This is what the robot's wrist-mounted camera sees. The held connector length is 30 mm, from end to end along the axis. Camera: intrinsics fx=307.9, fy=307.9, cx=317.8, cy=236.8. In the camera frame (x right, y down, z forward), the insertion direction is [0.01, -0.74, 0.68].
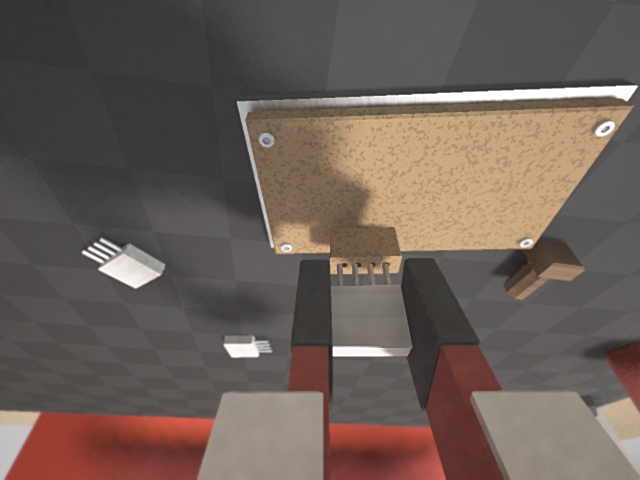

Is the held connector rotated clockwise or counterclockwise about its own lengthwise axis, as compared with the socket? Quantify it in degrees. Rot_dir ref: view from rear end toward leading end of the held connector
1° clockwise
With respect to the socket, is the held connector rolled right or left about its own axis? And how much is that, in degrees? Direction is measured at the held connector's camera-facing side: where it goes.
1° right
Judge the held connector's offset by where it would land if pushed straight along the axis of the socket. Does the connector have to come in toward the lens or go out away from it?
out
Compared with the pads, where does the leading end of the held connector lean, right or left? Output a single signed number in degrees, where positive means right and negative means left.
0
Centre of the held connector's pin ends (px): (362, 265)
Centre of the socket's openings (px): (364, 265)
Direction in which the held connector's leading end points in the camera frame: [0.01, -0.74, 0.67]
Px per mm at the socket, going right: 2.8
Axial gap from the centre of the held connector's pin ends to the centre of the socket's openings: 5.3 mm
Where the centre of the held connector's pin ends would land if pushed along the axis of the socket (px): (360, 253)
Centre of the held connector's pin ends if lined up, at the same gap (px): (366, 277)
